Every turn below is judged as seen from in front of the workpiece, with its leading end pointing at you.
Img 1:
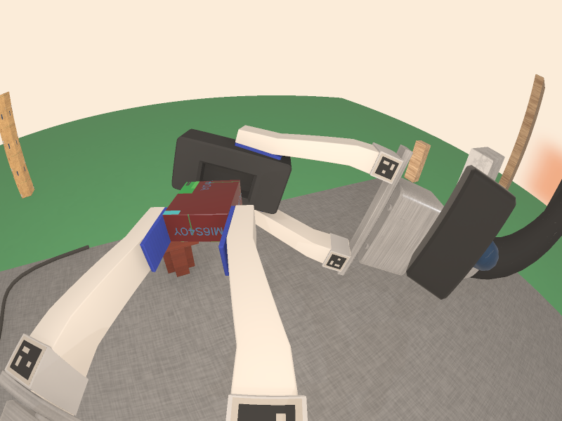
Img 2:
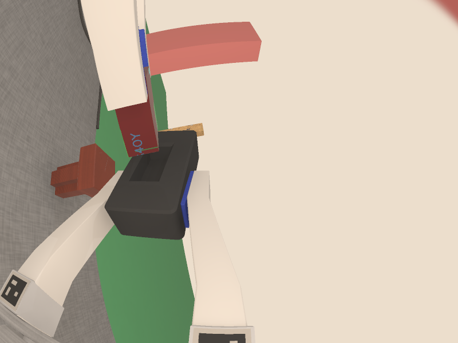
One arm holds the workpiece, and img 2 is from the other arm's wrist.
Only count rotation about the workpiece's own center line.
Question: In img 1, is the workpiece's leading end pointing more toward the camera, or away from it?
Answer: Away
